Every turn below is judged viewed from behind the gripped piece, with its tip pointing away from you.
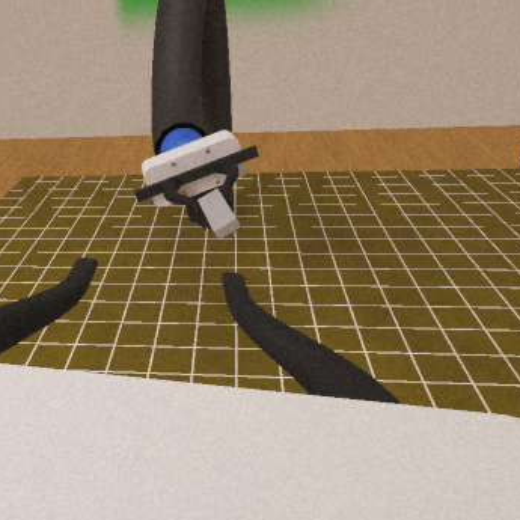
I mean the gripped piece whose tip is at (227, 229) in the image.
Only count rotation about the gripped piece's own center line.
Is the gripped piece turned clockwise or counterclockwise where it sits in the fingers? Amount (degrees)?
10 degrees clockwise
